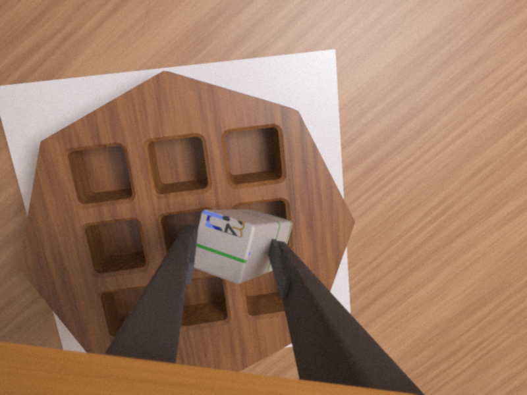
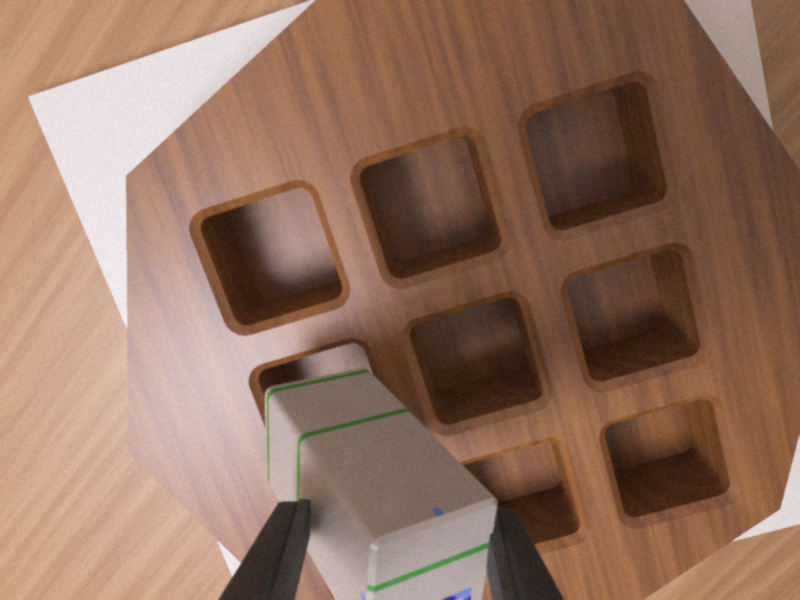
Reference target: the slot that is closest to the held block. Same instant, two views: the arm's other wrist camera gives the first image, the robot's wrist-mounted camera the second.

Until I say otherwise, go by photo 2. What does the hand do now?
Swing the held block's back end 31.9° left, pivoting on its tip. Twist it 19.0° counterclockwise, as seen from its back end. Move the held block 1.0 mm right and 1.3 mm farther from the camera. Then slide it straight in.
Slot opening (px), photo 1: x=262, y=228
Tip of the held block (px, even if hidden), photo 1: x=265, y=238
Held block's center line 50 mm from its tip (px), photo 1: x=221, y=246
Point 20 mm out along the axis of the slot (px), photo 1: x=266, y=241
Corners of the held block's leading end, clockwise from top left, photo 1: x=250, y=210, x=291, y=222, x=280, y=266, x=240, y=252
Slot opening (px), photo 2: x=324, y=409
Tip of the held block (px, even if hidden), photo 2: x=316, y=421
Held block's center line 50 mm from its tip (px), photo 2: x=430, y=573
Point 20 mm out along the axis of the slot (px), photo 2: x=313, y=446
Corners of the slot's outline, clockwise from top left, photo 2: x=252, y=374, x=360, y=342, x=394, y=443, x=290, y=472
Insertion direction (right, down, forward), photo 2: [0.01, -0.24, 0.97]
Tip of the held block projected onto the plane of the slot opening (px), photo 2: x=322, y=403
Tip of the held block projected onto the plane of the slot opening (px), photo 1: x=263, y=231
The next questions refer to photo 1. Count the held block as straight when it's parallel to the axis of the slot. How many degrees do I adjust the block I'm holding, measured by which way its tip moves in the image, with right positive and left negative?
-21.3°
